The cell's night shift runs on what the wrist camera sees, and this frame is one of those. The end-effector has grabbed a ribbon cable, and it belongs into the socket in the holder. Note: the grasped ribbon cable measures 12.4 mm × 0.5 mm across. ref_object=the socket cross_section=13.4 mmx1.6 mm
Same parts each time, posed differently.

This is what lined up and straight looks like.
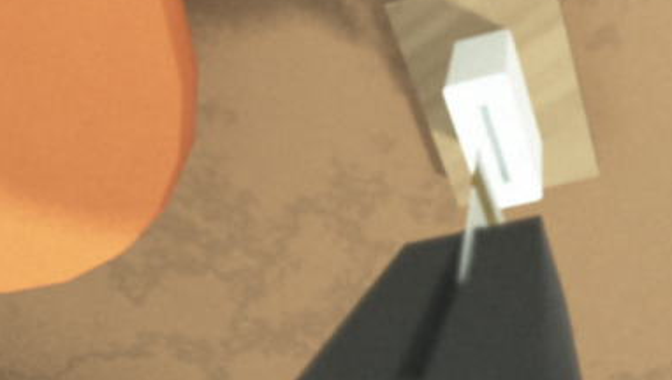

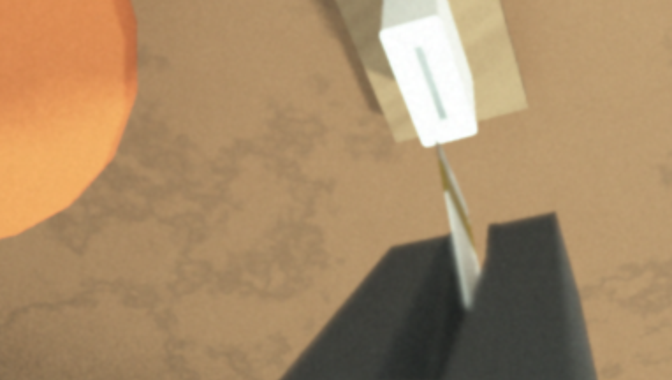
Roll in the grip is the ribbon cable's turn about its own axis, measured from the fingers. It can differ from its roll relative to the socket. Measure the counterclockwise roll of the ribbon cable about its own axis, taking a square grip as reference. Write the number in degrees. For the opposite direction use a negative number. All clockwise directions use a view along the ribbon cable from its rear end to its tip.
-1
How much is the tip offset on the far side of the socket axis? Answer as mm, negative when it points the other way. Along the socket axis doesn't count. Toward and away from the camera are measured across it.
-0.6
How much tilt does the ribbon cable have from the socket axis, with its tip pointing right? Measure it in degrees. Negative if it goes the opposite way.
-6
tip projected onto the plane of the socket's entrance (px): [447, 81]
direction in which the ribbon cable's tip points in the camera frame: [-0.18, -0.74, 0.65]
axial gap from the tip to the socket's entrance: 24.4 mm

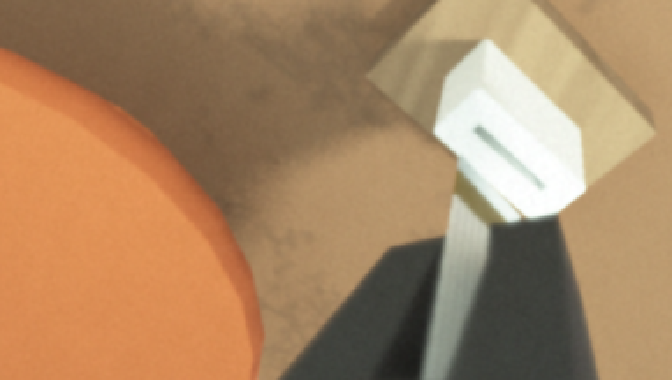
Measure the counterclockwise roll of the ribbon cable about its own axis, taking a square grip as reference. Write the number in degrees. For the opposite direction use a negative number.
23
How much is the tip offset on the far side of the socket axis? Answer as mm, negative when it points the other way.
2.6
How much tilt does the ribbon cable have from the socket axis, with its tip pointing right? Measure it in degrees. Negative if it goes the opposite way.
0
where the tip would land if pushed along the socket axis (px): [491, 175]
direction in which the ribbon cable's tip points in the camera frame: [0.03, -0.62, 0.78]
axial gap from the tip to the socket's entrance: 3.0 mm

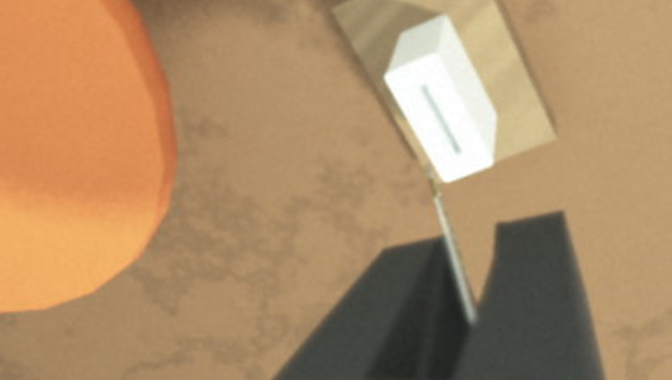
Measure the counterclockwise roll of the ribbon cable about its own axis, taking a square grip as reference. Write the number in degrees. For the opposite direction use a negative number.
0
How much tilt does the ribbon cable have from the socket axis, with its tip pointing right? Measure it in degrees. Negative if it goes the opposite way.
-12
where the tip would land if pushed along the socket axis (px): [454, 122]
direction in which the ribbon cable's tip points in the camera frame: [-0.21, -0.53, 0.82]
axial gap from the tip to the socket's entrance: 23.8 mm

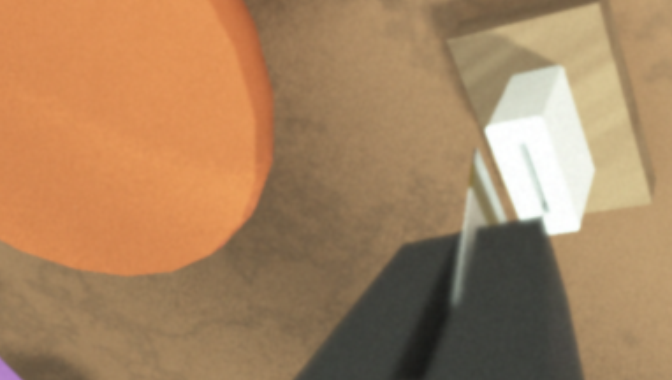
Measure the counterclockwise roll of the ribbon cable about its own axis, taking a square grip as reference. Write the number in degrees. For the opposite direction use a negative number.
3
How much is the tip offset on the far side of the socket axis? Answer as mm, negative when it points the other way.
-7.3
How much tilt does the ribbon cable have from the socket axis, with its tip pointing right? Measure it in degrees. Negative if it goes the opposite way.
-10
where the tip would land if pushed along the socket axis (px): [515, 130]
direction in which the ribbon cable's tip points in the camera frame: [0.03, -0.62, 0.78]
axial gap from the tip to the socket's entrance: 15.1 mm

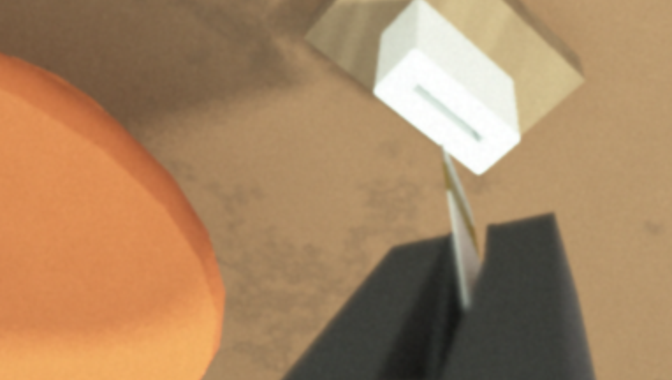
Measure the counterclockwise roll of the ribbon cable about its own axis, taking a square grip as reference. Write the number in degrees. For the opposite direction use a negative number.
0
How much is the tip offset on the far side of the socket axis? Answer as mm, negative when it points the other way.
1.3
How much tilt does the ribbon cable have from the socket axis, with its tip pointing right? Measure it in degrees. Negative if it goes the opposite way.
-5
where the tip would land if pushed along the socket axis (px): [455, 123]
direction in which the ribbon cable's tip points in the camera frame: [-0.15, -0.70, 0.69]
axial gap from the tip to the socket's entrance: 13.7 mm

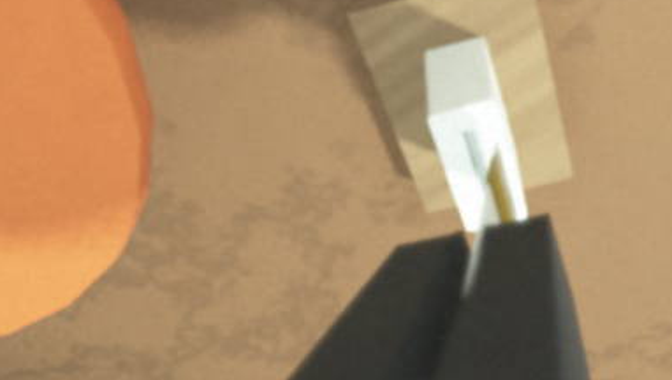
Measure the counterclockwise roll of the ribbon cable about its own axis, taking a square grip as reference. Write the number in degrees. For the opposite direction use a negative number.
-3
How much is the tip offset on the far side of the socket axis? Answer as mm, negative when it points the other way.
-1.5
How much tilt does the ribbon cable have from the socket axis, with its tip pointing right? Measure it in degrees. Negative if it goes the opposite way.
11
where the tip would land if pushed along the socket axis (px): [503, 158]
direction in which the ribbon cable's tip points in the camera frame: [0.09, -0.68, 0.73]
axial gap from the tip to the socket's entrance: 4.2 mm

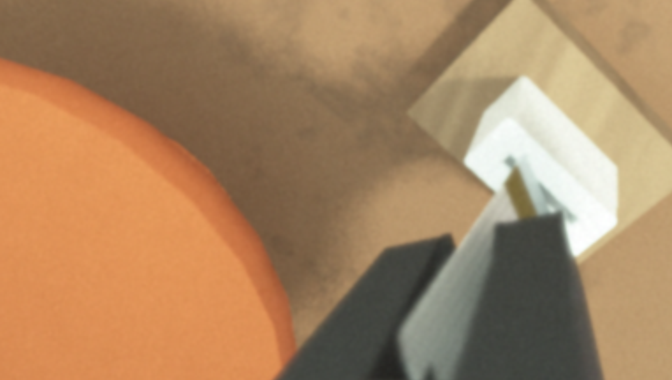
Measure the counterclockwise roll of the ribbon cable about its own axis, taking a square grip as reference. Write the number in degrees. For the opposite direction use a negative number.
7
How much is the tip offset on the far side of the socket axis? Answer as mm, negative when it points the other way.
0.0
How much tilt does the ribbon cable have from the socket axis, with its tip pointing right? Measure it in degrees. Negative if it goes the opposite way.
9
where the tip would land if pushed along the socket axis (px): [541, 191]
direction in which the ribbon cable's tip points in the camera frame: [0.29, -0.53, 0.80]
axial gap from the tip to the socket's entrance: 0.6 mm
